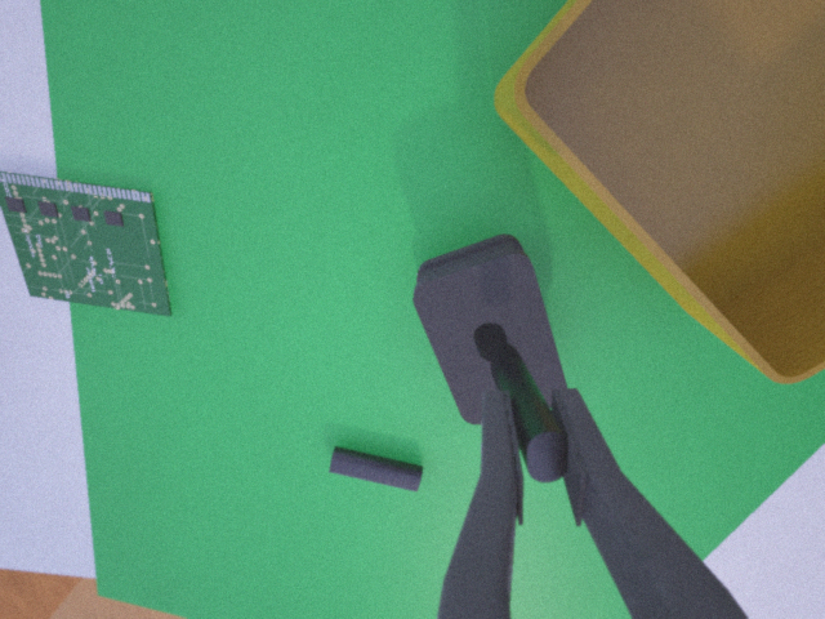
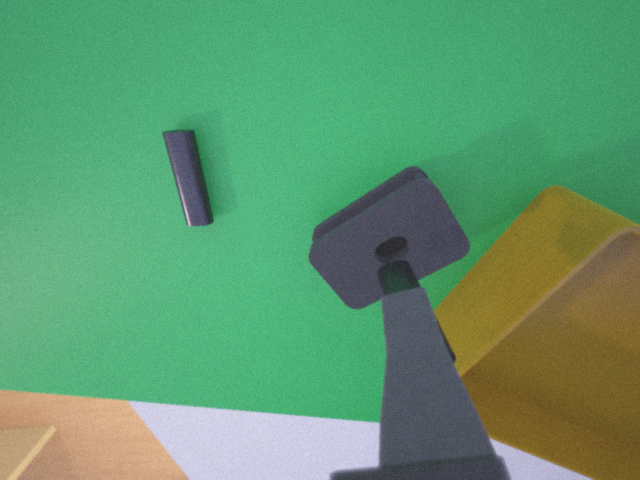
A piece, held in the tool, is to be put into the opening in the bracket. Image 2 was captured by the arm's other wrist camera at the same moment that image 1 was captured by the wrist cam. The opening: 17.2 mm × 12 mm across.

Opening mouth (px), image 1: [491, 342]
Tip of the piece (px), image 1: [504, 363]
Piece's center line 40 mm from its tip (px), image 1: [538, 436]
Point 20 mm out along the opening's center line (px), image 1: [497, 372]
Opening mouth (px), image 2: [392, 250]
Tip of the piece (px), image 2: [393, 270]
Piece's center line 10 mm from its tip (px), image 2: [399, 285]
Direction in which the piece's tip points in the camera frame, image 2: [-0.04, -0.51, 0.86]
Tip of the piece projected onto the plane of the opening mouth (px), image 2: [390, 257]
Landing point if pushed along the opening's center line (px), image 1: [500, 346]
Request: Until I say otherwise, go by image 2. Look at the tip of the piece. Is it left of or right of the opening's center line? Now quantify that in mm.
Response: Left, 1.6 mm
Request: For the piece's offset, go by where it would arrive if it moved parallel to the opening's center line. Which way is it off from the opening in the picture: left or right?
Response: Left
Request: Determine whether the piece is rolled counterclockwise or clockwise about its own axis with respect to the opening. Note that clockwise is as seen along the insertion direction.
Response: Clockwise
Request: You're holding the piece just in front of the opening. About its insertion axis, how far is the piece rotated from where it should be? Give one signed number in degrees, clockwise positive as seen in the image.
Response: +15°
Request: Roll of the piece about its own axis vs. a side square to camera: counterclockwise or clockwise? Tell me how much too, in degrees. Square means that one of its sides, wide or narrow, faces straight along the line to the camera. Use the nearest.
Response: Clockwise, 3 degrees
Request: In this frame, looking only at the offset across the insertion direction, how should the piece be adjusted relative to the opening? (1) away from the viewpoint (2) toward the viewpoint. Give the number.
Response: 2
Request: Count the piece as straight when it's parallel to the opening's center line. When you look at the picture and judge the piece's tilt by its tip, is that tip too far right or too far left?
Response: The tip is too far left.
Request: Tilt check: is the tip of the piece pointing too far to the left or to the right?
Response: left
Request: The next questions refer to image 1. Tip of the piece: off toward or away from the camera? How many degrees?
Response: Away, 4°
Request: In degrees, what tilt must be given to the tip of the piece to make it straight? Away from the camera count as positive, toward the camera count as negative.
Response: -4°
